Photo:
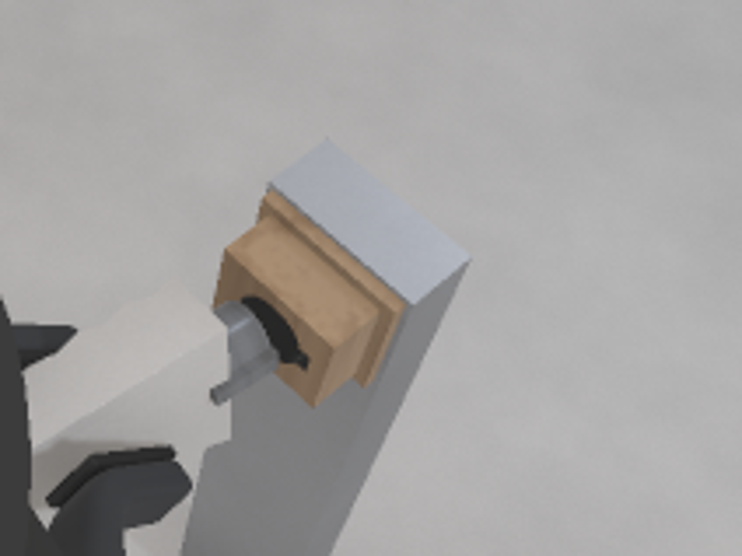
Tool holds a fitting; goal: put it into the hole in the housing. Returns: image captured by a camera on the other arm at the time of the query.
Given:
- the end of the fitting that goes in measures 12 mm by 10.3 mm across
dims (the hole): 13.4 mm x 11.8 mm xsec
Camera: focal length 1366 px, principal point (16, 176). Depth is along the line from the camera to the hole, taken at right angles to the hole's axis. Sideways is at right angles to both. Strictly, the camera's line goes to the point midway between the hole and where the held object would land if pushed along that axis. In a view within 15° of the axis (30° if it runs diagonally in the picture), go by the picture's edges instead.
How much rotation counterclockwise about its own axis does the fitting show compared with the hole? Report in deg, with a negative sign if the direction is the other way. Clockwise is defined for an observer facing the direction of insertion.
12

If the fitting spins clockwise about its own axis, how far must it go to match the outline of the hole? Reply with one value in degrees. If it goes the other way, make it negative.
12

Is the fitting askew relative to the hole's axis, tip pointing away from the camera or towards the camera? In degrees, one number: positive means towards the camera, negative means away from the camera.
2

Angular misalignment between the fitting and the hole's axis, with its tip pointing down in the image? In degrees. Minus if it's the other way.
6

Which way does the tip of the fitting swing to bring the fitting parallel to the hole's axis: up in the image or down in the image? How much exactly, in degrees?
up, 6°

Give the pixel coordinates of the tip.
(248, 330)

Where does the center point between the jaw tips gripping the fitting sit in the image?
(117, 421)

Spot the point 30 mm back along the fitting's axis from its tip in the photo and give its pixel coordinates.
(74, 439)

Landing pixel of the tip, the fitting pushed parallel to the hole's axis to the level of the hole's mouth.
(260, 321)
